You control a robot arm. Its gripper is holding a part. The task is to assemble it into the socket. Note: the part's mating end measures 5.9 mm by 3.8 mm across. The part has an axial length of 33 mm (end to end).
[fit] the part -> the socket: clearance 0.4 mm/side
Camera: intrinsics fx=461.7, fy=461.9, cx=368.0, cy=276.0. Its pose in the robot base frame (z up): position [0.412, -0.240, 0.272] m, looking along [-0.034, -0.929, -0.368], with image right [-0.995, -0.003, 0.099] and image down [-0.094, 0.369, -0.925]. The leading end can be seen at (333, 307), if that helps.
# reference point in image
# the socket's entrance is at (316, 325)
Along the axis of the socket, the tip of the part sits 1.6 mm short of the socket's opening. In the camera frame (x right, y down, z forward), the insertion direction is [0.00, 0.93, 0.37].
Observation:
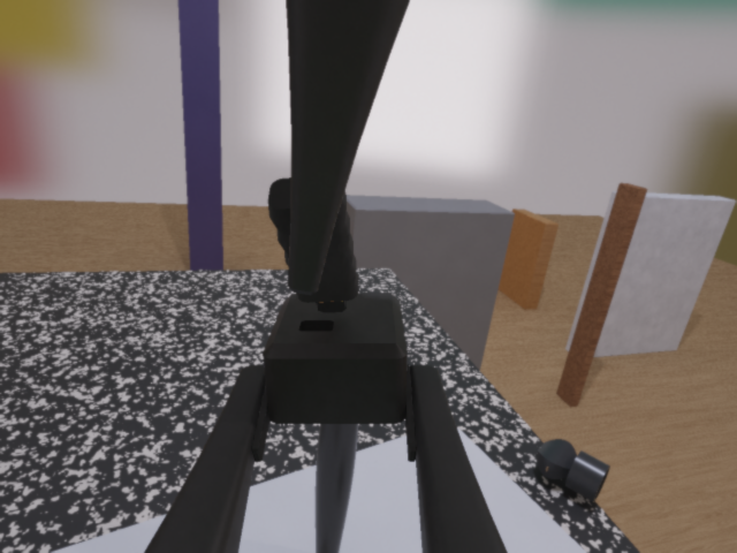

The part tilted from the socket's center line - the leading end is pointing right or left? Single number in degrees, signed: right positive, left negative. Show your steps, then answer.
Leading end at (333, 307)
10 mm back along its center line: (326, 279)
If it were straight, that would be at (331, 262)
The difference has a component of 6.3 px left
At about 5.09 px/mm, that's 6.3 / 5.09 = 1.2 mm
Its tail end leans asin(1.2 / 10) = 7° that way, so its leading end points right
Answer: 7
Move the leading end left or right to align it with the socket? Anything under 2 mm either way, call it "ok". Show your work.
Leading end at (333, 307), socket at (316, 325)
Gap along the axis ≈ 1.6 mm
Pushed straight in, it lands at (333, 314)
Its miss has a component of 17.6 px right
Scale that way ≈ 4.88 px/mm
Offset = 17.6 / 4.88 = 3.6 mm
Answer: Left
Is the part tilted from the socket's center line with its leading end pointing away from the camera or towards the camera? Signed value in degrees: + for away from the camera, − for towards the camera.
32
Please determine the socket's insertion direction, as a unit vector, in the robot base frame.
[-0.10, -0.01, -0.99]
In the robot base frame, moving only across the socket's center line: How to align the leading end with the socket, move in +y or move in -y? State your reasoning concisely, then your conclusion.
Move right ≈ -3.6 mm, along [-0.99, -0.11, 0.10]
Move away from the camera ≈ -4.8 mm, along [0.11, -0.99, -0.01]
y: -3.6 × -0.11 + -4.8 × -0.99 = 5.1 mm
Answer: +y
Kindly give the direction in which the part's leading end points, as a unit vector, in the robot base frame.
[-0.15, -0.54, -0.83]
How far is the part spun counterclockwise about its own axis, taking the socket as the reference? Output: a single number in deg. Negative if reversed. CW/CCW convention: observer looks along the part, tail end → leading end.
0
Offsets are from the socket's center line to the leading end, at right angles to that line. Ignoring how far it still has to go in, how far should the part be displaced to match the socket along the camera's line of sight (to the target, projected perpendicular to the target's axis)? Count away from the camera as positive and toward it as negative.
-4.8 mm
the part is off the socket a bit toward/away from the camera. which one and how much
away, 4.8 mm
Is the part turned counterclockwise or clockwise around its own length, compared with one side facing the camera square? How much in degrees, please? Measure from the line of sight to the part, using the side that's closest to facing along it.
13° clockwise
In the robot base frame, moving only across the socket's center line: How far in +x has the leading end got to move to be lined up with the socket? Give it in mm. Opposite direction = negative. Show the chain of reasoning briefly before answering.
Move right ≈ -3.6 mm, along [-0.99, -0.11, 0.10]
Move away from the camera ≈ -4.8 mm, along [0.11, -0.99, -0.01]
x: -3.6 × -0.99 + -4.8 × 0.11 = 3.0 mm
Answer: 3.0
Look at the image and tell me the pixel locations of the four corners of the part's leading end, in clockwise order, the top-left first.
(323, 302), (343, 301), (343, 312), (323, 313)
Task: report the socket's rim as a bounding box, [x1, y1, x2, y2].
[298, 320, 334, 331]
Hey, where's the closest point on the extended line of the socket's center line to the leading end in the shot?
(316, 318)
